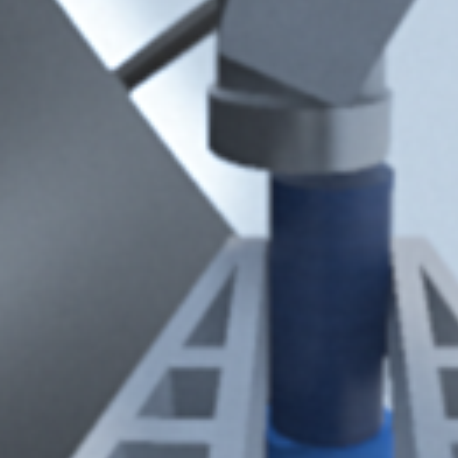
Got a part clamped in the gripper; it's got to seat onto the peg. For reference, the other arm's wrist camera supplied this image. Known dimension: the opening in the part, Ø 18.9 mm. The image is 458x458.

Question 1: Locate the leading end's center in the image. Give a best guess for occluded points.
[298, 149]

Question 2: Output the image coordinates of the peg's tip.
[330, 170]

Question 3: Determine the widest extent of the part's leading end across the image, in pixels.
184 px

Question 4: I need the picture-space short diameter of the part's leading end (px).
47 px

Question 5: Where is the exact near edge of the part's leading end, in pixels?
[296, 175]

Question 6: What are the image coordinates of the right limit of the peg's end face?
[394, 170]

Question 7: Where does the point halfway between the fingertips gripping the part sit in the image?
[288, 65]

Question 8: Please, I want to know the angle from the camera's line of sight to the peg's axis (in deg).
73.0°

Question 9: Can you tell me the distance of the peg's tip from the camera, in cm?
13.4 cm

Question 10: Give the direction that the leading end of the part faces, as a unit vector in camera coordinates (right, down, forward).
[-0.03, 0.98, 0.22]

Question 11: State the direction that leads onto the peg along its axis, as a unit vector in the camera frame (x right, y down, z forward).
[-0.01, 0.97, 0.24]

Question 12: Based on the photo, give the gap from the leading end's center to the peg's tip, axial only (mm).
3 mm

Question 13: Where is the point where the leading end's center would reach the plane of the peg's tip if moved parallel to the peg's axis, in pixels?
[298, 173]

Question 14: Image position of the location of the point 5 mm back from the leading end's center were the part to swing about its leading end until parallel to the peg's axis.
[298, 113]

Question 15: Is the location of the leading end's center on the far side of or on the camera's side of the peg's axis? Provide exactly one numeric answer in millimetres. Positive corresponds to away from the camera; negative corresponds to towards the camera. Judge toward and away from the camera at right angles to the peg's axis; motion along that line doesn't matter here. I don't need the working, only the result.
-2

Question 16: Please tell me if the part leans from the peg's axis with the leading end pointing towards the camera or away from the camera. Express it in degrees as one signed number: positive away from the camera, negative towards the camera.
-1.1

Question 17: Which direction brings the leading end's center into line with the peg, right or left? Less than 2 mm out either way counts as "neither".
Right

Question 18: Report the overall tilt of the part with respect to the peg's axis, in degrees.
1.5°
